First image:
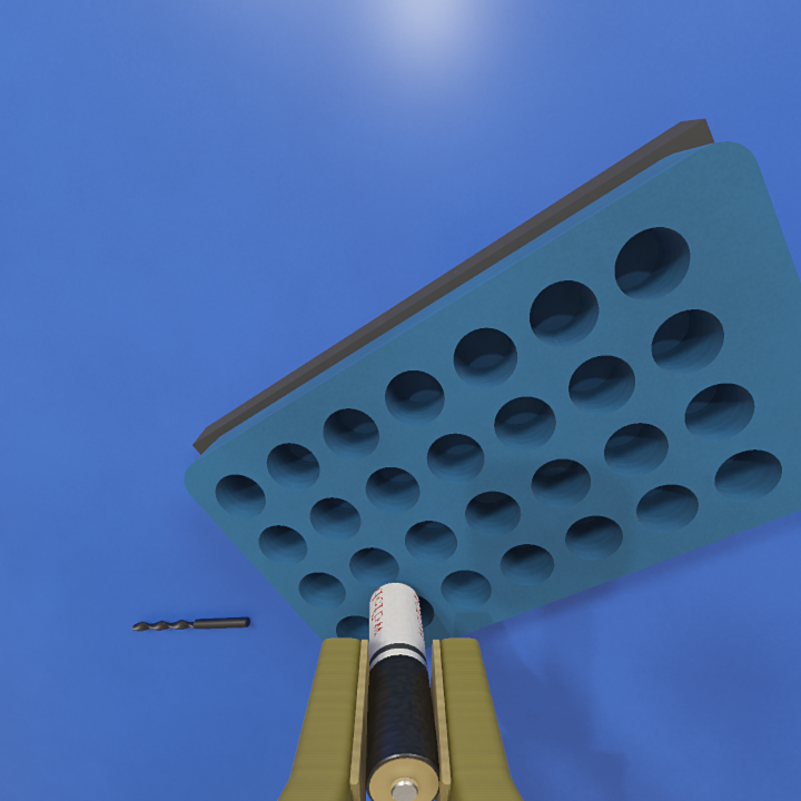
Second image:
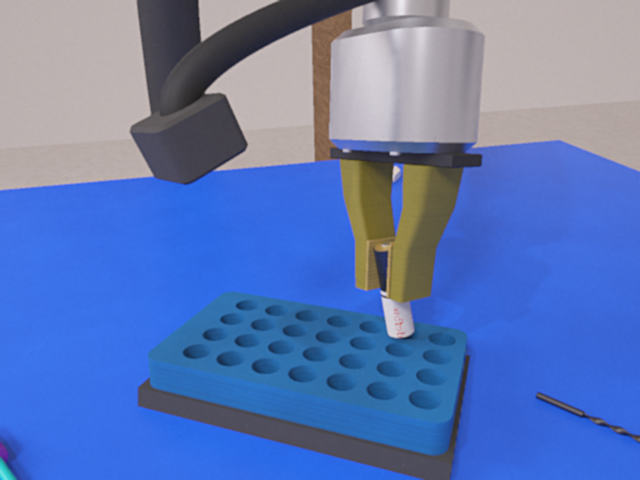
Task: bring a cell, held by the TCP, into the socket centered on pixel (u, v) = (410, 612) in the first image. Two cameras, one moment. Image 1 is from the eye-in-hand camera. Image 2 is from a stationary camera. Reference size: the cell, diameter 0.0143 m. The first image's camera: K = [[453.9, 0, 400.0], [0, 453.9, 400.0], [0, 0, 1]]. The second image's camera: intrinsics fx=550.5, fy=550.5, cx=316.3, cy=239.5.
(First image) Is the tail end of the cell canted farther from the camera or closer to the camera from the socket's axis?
Closer

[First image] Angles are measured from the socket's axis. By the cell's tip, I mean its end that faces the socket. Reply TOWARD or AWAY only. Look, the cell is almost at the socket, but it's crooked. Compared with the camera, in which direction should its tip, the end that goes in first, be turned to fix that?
TOWARD

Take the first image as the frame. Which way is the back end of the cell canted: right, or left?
It's canted right.

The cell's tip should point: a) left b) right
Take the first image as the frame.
b

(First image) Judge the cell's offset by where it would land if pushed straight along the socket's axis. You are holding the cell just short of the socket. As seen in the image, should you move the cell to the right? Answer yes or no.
Yes

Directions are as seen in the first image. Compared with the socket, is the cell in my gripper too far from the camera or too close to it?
It's too close to the camera.

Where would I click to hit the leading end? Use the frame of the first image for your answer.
[394, 603]

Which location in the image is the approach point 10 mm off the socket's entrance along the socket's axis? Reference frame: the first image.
[407, 640]

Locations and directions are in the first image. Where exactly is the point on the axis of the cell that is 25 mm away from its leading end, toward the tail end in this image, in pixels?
[398, 674]

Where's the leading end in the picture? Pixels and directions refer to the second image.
[401, 331]

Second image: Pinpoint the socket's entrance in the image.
[406, 333]

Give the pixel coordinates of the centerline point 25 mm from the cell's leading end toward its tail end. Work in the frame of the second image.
[394, 289]

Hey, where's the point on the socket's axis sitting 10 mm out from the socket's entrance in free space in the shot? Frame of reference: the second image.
[407, 317]

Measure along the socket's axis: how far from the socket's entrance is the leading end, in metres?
0.0055 m

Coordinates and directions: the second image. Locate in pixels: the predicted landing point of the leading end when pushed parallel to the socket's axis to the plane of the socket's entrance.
[400, 340]

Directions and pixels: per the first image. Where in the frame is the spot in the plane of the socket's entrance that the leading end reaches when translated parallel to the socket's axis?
[396, 589]

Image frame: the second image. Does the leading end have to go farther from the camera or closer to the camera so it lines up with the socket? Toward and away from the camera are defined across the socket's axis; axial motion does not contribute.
Farther

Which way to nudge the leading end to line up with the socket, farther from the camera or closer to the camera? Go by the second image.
Farther
